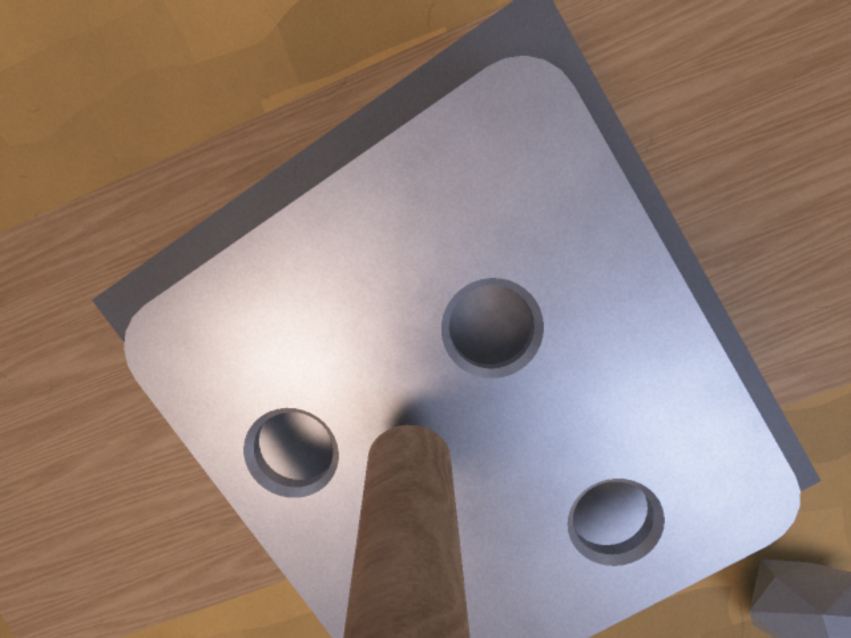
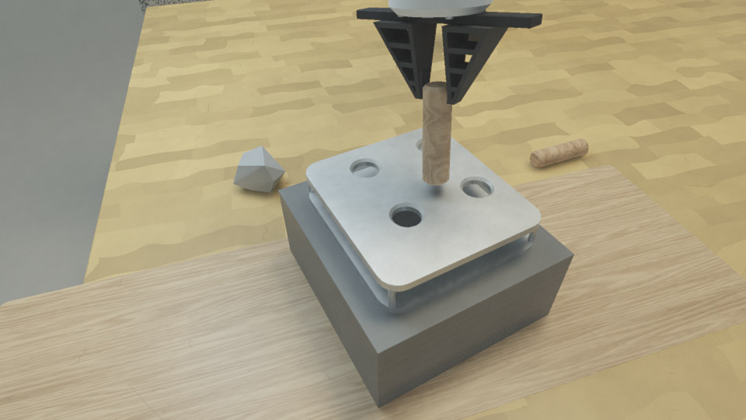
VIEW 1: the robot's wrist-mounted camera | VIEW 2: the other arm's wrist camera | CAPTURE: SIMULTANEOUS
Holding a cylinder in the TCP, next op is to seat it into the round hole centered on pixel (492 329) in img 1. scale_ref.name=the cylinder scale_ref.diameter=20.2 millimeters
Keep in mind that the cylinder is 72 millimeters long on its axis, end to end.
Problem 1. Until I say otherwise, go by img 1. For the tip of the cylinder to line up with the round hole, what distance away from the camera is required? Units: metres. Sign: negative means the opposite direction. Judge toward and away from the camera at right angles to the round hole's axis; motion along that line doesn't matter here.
-0.029
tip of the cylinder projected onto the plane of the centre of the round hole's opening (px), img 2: (434, 188)
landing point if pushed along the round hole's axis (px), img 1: (411, 440)
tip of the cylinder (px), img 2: (435, 180)
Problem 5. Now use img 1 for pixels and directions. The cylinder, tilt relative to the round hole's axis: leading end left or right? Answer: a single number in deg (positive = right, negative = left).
-2
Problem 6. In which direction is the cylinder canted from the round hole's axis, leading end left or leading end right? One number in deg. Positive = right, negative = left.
-2
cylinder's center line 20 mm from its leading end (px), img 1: (408, 516)
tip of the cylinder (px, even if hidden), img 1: (409, 454)
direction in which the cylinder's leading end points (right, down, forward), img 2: [0.05, 0.87, 0.49]
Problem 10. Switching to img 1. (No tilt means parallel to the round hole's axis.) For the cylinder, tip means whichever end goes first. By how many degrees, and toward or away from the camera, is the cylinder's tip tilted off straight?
13 degrees, toward the camera.
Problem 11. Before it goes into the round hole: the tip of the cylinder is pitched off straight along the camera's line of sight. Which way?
Toward the lens
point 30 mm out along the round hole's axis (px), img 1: (508, 359)
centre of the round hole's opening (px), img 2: (406, 214)
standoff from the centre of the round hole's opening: 0.008 m
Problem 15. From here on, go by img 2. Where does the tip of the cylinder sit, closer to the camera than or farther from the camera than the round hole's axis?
farther
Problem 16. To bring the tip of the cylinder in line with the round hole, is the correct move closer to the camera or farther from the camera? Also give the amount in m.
0.031 m closer
